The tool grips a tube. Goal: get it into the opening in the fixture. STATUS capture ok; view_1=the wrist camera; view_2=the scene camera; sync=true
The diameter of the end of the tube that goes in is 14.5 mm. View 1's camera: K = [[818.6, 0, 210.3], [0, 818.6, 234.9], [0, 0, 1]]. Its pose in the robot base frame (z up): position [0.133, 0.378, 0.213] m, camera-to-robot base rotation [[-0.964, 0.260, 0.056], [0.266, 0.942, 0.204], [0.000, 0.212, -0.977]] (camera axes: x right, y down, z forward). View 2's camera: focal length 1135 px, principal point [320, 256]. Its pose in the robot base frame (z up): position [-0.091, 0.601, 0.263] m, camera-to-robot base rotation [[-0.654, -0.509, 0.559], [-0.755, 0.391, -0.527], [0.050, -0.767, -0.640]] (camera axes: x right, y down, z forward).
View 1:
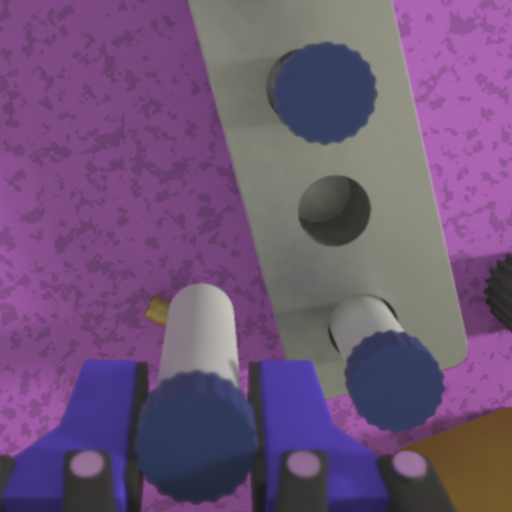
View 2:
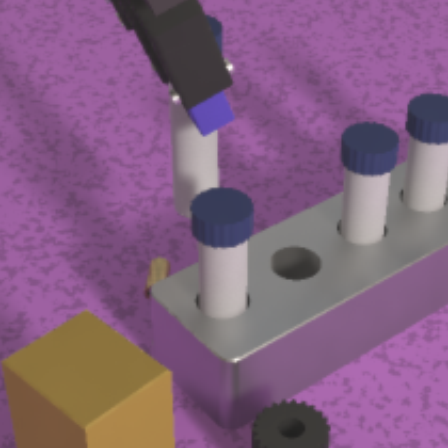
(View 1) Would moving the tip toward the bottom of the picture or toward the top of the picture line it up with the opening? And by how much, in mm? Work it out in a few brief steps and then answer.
Tip at [201, 313], opening at [334, 211]
Gap along the axis ≈ 7.3 mm
Pushed straight in, it lands at [201, 303]
Its miss has a component of 92.7 px toward the bottom of the picture
Scale that way ≈ 4.22 px/mm
Offset = 92.7 / 4.22 = 22.0 mm
=> 22.0 mm up
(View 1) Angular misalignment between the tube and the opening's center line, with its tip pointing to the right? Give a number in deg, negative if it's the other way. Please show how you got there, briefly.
Tip at [201, 313]
50 mm back along its center line: [197, 406]
If it were straight, that would be at [197, 406]
The difference has a component of 0.0 px to the left
At about 6.08 px/mm, that's 0.0 / 6.08 = 0.0 mm
Its tail end leans asin(0.0 / 50) = 0° that way
=> 0
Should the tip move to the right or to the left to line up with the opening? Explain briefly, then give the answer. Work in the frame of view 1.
Tip at [201, 313], opening at [334, 211]
Gap along the axis ≈ 7.3 mm
Pushed straight in, it lands at [201, 303]
Its miss has a component of 131.6 px to the left
Scale that way ≈ 4.35 px/mm
Offset = 131.6 / 4.35 = 30.3 mm
=> right
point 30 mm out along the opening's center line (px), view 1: [357, 239]
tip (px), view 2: [196, 206]
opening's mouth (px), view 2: [295, 263]
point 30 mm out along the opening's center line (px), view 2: [299, 187]
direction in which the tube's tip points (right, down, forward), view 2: [-0.05, 0.77, 0.64]
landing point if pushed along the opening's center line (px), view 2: [196, 224]
